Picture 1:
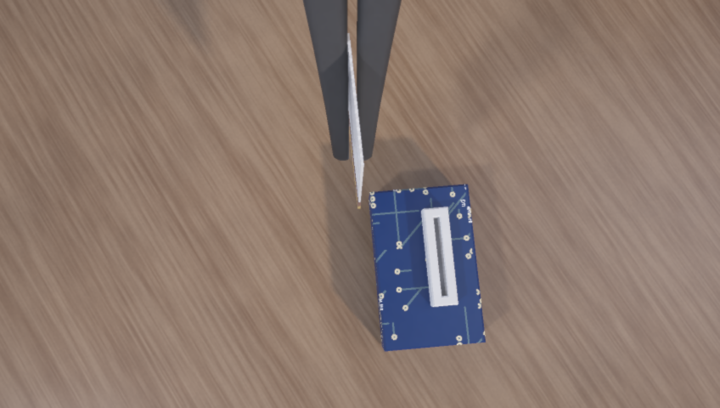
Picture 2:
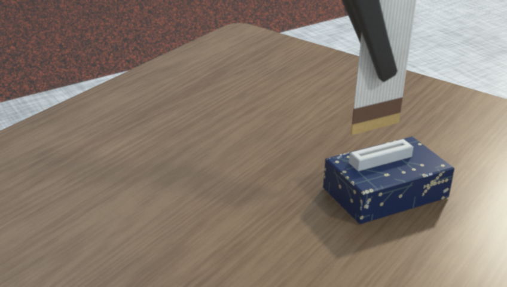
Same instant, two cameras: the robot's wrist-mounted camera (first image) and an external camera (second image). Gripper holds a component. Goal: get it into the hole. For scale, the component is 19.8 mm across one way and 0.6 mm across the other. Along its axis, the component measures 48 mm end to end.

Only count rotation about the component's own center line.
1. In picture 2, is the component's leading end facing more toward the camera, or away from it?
away
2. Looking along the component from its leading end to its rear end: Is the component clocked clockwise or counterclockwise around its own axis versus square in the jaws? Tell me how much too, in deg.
6° clockwise
